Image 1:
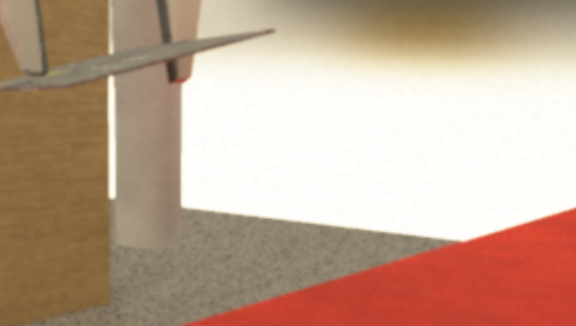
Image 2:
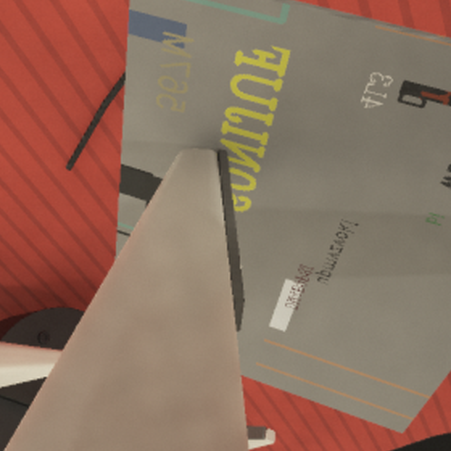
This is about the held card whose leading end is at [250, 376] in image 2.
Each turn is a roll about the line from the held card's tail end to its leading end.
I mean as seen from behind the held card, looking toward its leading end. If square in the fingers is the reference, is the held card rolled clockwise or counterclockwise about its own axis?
clockwise
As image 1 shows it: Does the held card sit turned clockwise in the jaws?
no
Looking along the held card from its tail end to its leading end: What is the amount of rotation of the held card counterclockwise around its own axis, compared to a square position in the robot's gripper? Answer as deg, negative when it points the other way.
-16.0
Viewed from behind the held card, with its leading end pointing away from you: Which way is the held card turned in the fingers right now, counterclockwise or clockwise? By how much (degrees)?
clockwise, 16.0 degrees
